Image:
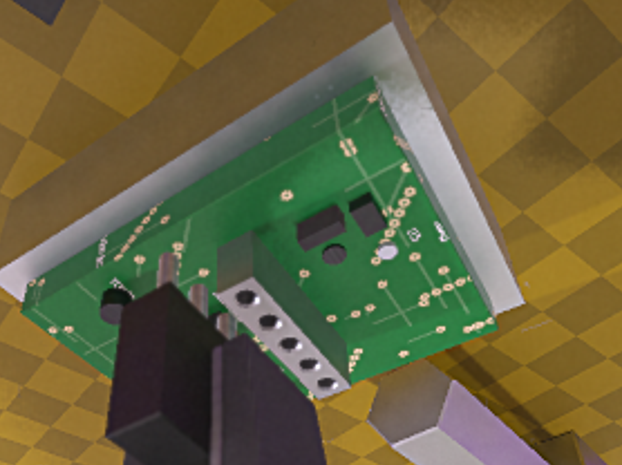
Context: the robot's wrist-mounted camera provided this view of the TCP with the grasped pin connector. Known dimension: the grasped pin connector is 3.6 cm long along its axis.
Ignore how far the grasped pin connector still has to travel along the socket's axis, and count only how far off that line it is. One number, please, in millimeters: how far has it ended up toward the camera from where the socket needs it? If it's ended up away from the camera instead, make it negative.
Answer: +18.4 mm
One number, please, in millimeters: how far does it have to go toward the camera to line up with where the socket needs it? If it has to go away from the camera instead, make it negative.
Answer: -18.4 mm
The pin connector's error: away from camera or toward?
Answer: Toward the camera.
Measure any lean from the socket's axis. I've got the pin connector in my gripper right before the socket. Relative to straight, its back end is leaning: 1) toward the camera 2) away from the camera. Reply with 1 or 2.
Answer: 1
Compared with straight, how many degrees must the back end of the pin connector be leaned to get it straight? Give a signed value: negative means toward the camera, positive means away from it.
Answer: +3°
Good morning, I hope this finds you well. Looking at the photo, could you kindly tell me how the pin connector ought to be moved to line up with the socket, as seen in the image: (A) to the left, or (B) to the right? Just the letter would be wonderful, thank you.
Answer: B
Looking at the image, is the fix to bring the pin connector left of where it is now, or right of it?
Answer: The fix is to bring it right.
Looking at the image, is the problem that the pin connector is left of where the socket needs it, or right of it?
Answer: It's left of it.
